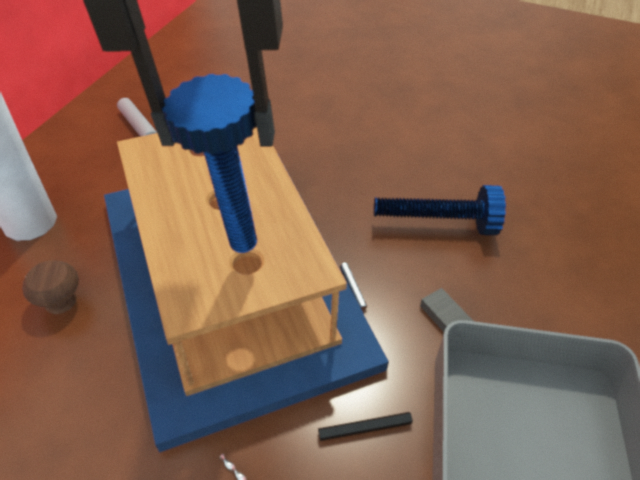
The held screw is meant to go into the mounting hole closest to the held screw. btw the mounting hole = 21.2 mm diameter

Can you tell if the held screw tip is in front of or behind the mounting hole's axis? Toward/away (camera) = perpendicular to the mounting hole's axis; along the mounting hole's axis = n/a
in front
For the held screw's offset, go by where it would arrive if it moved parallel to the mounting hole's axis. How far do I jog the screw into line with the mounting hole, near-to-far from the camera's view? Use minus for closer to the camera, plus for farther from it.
+2.4 mm
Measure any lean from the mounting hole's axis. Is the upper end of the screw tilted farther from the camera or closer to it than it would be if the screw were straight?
closer
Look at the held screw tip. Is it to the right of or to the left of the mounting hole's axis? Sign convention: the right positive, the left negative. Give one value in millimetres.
-0.7
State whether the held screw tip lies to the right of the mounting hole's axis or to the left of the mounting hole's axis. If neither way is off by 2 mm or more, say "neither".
neither
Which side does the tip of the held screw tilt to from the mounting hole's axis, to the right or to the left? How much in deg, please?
4 degrees right
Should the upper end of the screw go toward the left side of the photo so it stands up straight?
No
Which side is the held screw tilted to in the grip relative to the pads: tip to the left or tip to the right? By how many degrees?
0 degrees
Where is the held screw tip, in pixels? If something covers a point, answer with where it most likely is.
(243, 242)
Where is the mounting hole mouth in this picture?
(247, 261)
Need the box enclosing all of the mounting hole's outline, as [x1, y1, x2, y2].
[232, 250, 261, 272]
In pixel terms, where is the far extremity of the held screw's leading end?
(242, 232)
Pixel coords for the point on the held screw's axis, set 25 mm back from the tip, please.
(237, 218)
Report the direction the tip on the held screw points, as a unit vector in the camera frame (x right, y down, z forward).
[0.05, 0.63, 0.78]
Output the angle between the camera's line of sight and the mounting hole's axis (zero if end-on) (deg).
40
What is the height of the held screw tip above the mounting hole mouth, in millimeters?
23.1
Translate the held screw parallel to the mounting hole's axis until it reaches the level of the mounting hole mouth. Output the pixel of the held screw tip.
(246, 263)
